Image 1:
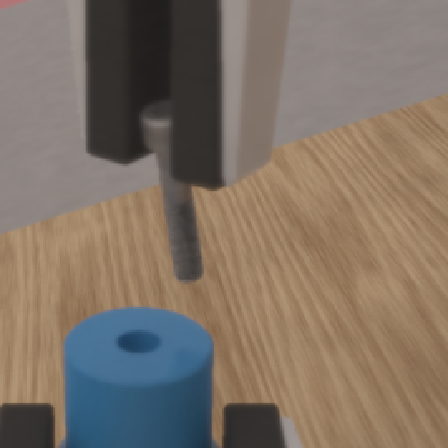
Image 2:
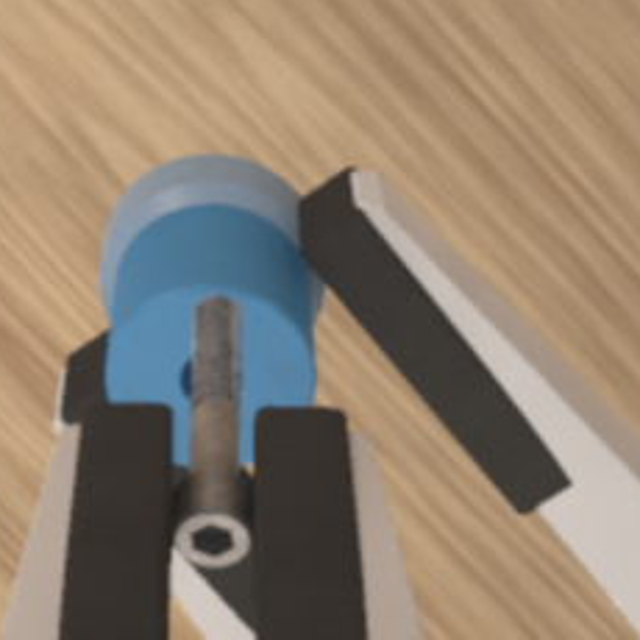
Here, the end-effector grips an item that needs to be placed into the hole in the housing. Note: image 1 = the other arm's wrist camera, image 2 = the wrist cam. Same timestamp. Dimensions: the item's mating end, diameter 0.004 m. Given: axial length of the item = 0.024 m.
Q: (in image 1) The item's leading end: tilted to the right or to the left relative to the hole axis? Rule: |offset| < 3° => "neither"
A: Right
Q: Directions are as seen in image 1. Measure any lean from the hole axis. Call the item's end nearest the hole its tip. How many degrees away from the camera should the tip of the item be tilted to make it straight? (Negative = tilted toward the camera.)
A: -9°
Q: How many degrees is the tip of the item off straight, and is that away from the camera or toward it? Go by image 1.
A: 9°, away from the camera
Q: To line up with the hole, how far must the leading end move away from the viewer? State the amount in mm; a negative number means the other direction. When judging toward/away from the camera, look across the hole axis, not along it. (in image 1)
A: -8
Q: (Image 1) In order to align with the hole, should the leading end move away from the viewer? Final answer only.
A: No
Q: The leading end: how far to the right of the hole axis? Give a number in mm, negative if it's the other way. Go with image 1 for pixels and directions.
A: 6
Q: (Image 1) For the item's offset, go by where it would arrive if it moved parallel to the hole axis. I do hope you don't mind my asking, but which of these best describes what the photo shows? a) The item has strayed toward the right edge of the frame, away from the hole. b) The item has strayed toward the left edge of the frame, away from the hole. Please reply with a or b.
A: a
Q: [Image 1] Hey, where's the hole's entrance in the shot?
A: (138, 341)
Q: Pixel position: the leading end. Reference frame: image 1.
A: (189, 274)
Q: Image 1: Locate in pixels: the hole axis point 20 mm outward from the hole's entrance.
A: (139, 191)
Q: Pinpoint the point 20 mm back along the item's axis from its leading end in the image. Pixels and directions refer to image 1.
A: (169, 139)
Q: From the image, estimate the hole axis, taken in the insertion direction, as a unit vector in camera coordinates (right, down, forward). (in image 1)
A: [0.00, 0.96, 0.27]
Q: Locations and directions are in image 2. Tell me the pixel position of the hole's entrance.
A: (211, 380)
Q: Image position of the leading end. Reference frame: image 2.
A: (217, 311)
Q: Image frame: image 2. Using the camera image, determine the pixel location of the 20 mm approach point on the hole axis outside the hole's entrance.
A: (210, 522)
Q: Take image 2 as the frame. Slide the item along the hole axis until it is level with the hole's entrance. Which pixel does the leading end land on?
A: (218, 279)
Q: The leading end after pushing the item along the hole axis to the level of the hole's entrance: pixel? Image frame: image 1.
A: (188, 312)
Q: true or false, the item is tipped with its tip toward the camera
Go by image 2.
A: true
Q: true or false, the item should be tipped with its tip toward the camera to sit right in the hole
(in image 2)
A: false
